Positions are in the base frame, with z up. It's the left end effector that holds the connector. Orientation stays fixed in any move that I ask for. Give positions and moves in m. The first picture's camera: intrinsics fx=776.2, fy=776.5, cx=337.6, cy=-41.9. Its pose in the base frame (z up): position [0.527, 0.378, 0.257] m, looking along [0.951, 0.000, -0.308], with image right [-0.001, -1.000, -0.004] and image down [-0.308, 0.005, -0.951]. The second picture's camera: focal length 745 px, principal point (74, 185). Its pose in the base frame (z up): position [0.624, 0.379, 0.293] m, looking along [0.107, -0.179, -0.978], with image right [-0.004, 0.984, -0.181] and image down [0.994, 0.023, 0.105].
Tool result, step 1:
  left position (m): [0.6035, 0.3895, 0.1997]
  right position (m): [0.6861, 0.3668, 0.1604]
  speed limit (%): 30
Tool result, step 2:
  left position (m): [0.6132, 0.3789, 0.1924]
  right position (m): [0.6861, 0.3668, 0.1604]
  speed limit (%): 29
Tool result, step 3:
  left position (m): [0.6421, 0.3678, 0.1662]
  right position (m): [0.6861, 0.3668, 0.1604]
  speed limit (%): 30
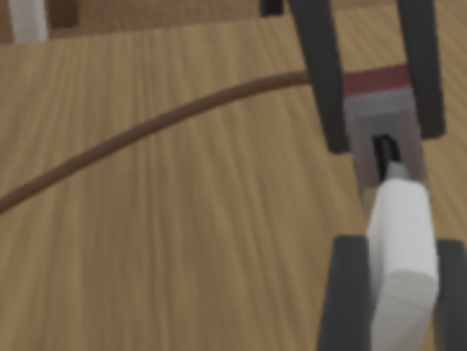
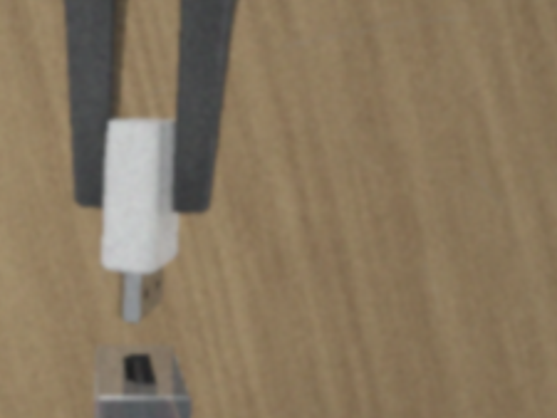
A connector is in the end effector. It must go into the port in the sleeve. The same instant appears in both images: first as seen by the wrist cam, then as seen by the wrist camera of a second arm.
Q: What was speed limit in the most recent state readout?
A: 30%
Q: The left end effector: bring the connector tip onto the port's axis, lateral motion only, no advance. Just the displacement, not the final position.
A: [0.0000, 0.0000, 0.0001]
